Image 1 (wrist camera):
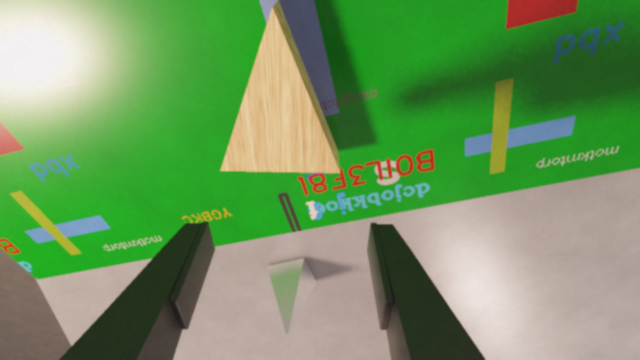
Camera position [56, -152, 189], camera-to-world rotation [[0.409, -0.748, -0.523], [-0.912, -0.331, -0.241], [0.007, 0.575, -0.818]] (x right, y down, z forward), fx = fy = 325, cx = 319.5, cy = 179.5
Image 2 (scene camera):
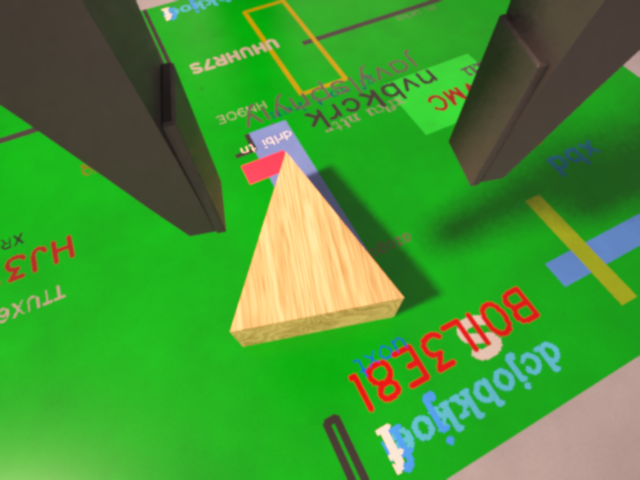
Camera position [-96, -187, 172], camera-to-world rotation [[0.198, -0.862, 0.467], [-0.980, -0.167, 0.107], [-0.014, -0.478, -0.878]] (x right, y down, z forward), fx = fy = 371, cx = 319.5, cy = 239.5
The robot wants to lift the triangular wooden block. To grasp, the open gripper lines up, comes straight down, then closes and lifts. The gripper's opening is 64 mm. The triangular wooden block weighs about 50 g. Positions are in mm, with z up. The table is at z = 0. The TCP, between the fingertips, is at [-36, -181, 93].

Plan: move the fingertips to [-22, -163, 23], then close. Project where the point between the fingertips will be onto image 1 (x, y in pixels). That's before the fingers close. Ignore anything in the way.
[278, 120]

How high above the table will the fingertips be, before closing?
23 mm

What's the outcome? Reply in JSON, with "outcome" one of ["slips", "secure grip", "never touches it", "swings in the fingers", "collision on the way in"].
{"outcome": "secure grip"}

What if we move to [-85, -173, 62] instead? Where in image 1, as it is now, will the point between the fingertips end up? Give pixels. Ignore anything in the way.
[250, 250]

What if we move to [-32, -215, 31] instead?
[355, 172]
